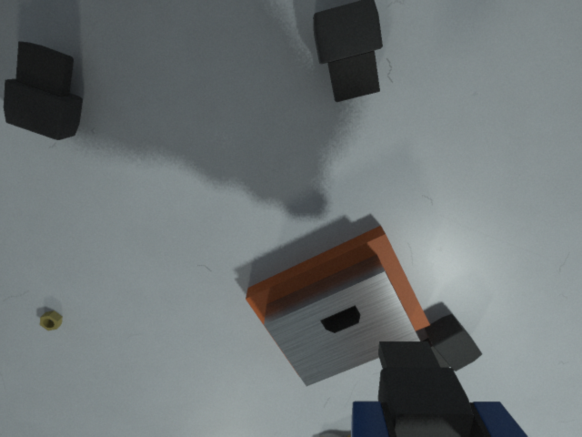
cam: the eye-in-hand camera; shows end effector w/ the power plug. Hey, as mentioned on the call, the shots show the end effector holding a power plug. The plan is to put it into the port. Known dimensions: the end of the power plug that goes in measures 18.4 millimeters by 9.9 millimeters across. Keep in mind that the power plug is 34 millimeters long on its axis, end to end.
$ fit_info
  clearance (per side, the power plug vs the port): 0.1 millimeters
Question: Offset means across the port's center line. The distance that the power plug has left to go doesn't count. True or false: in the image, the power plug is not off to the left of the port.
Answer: True

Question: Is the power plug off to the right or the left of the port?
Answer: It's off to the right.

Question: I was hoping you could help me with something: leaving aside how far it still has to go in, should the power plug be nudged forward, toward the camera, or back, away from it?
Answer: back

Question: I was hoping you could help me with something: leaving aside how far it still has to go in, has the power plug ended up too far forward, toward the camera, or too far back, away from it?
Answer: forward

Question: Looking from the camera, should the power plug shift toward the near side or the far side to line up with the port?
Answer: Far side

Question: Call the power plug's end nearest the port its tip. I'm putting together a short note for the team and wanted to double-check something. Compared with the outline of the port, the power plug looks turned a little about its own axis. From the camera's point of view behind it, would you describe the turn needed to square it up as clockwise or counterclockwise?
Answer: Counterclockwise
